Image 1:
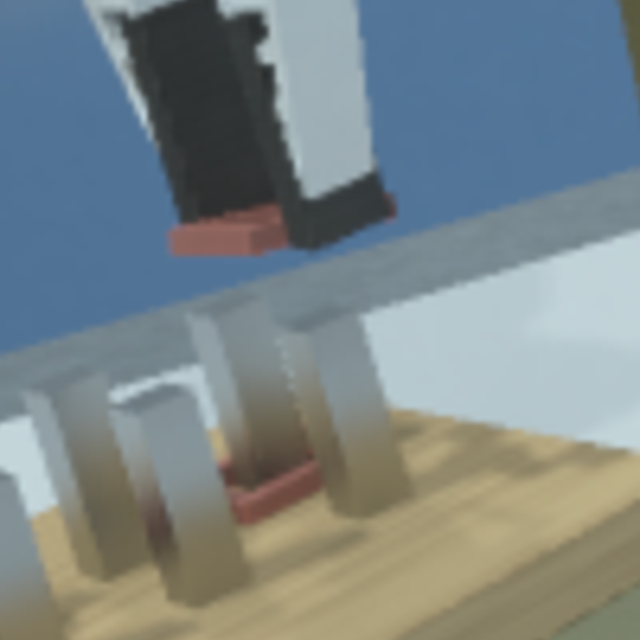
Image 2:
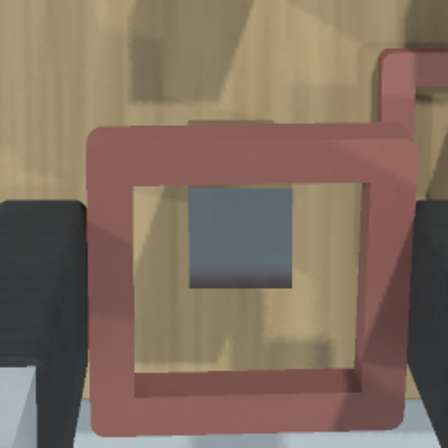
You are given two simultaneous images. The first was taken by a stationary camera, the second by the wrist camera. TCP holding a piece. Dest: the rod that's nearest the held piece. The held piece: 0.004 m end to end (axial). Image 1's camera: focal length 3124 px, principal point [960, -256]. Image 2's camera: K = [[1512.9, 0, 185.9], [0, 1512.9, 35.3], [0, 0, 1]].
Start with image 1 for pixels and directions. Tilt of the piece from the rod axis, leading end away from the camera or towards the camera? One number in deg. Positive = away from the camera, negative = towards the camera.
-7
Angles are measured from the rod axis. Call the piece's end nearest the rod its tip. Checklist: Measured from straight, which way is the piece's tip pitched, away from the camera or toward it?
The tip is pitched 7° toward the camera.
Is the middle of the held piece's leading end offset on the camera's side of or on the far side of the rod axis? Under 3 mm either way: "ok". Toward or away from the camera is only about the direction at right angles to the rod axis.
ok
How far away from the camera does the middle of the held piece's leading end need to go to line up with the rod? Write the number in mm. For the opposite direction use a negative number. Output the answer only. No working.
0.7
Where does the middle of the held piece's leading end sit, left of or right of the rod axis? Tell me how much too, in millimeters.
1.2 mm left
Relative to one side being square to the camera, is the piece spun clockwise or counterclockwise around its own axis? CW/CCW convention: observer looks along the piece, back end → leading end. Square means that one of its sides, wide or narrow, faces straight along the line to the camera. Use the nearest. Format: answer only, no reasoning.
Counterclockwise
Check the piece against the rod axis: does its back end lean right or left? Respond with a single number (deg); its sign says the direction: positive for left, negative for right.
-7
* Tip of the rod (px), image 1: [317, 318]
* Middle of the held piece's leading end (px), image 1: [284, 236]
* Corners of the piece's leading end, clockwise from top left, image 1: [168, 256], [317, 217], [401, 217], [249, 257]
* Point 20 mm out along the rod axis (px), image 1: [283, 207]
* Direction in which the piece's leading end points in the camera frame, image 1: [0.17, 0.99, 0.00]
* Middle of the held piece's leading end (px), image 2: [246, 270]
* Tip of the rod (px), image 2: [240, 238]
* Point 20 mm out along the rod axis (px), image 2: [248, 301]
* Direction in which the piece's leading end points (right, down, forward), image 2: [-0.05, -0.30, 0.95]
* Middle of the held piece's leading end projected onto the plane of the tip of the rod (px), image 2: [240, 225]
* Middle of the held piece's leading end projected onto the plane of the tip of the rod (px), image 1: [310, 321]
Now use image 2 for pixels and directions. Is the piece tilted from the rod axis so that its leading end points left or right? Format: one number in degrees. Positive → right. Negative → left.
-2
